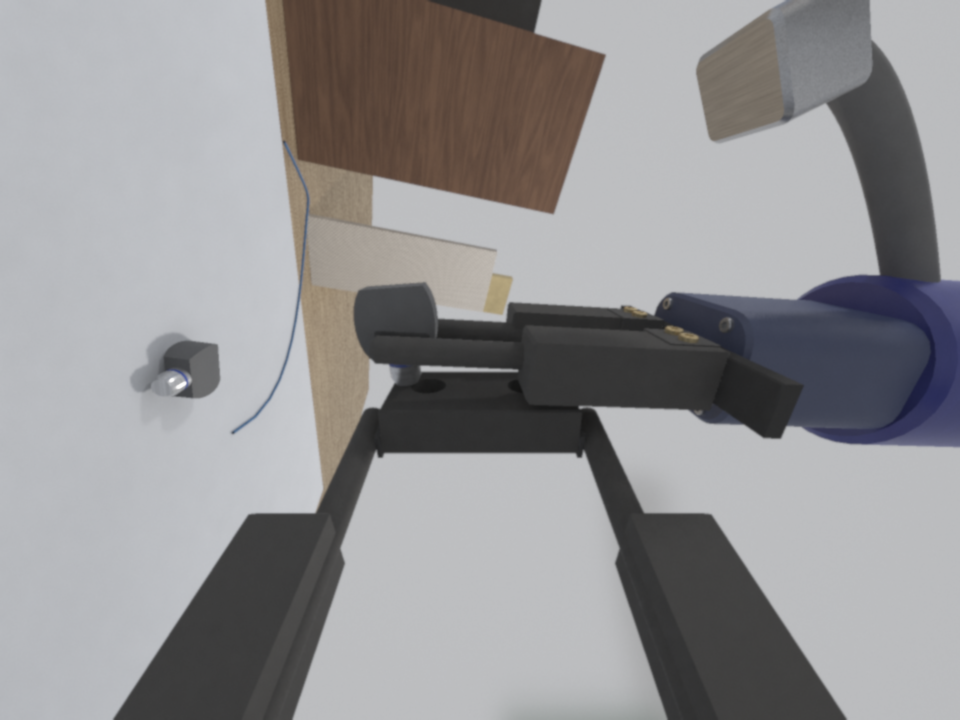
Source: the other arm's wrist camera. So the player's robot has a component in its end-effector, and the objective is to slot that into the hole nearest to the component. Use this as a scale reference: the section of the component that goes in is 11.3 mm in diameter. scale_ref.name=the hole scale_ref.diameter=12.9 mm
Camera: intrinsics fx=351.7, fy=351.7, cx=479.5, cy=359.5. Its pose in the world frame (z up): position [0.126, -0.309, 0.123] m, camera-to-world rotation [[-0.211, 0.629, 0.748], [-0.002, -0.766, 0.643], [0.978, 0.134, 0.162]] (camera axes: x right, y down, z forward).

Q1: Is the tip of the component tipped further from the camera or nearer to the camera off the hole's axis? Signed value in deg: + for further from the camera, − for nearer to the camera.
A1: -3
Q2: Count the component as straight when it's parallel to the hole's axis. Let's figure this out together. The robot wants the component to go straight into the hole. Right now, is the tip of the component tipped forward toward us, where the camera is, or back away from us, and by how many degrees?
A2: Forward toward us, 3 degrees.
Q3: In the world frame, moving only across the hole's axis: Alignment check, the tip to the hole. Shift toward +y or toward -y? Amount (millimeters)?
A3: 2 mm -y
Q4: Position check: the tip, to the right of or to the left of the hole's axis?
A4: left
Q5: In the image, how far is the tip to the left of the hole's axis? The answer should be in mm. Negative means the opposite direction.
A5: 8
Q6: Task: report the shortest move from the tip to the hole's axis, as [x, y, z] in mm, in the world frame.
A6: [-3.1, -2.3, 7.9]
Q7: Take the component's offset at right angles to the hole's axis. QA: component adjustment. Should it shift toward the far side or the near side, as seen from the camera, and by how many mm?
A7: Near side, 4 mm
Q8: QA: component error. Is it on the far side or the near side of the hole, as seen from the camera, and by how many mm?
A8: Far side, 4 mm
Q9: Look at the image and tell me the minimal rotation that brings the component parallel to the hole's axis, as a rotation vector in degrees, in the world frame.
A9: [1, 3, 2]
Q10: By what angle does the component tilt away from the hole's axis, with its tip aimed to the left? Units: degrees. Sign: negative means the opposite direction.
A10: -3
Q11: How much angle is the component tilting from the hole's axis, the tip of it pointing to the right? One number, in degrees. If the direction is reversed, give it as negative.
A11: 3
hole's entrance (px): (428, 385)
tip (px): (407, 381)
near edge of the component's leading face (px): (407, 385)
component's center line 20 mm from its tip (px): (399, 329)
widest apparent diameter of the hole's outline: 35 px
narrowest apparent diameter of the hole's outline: 14 px
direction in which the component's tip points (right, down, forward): [0.07, 0.95, 0.31]
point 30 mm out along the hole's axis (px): (424, 305)
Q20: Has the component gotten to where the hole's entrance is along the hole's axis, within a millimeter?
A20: yes
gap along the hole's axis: 0 mm
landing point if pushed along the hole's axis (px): (407, 382)
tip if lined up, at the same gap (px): (428, 384)
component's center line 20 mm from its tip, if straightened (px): (403, 330)
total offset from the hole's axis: 9 mm
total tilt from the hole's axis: 4 deg
